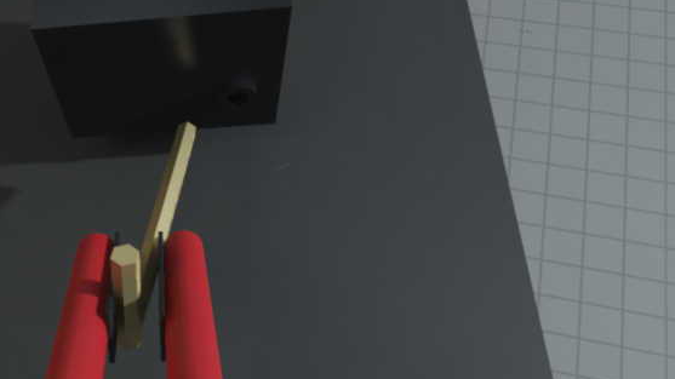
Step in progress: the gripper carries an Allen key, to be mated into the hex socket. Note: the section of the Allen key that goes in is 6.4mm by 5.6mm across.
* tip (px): (187, 129)
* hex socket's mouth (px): (237, 99)
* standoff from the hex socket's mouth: 9 mm
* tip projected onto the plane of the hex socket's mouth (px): (186, 105)
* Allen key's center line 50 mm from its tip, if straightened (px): (193, 269)

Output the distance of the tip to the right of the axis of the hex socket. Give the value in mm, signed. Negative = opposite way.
-17

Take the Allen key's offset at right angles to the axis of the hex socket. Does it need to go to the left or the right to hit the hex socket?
right

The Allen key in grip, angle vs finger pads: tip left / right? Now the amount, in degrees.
right, 13°

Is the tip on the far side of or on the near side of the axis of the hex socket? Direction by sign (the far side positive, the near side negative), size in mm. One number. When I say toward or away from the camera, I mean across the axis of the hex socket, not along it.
1

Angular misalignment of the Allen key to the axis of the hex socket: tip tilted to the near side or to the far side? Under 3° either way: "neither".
far side

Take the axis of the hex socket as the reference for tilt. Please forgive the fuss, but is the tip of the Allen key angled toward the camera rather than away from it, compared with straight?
No

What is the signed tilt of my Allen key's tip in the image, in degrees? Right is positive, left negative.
11°

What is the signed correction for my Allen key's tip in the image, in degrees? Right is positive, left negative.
-11°
